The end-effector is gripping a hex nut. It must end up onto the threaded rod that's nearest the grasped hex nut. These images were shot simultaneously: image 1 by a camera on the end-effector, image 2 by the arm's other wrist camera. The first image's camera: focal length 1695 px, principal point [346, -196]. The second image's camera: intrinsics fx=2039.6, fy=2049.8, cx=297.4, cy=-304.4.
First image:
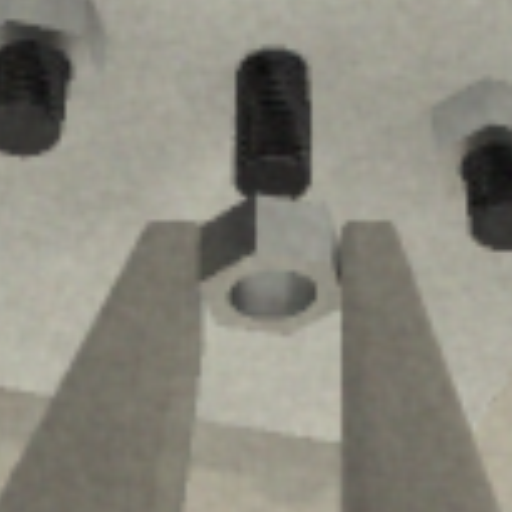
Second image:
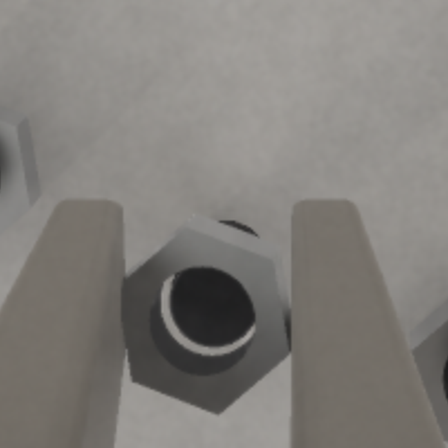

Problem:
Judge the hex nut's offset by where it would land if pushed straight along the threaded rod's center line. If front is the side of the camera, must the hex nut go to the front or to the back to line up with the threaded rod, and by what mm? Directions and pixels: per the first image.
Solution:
To the front, 1.0 mm.

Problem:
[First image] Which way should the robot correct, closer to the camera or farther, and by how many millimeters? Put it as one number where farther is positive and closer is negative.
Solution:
-1.0 mm

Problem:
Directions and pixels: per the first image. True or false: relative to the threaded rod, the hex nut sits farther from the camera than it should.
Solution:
True
